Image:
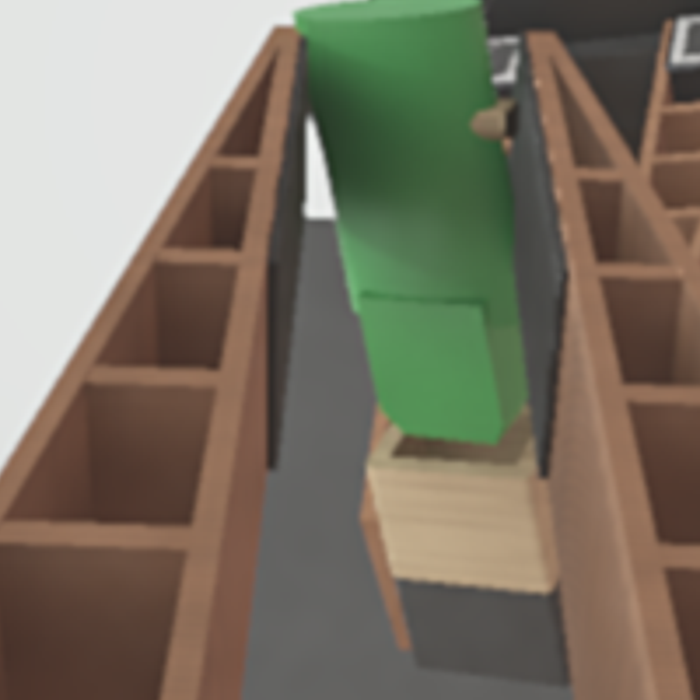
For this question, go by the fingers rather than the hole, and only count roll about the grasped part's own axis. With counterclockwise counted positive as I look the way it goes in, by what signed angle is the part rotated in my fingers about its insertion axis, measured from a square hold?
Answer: -28°
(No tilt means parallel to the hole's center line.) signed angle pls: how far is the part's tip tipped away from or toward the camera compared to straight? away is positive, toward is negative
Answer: -2°
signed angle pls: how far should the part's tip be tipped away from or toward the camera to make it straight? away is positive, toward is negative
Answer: +2°
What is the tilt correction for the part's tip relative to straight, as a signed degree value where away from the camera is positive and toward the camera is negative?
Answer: +2°
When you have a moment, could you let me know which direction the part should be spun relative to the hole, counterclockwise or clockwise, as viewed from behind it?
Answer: Counterclockwise
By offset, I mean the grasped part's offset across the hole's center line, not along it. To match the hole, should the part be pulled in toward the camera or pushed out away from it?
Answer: Pushed out
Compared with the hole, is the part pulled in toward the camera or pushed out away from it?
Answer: Pulled in
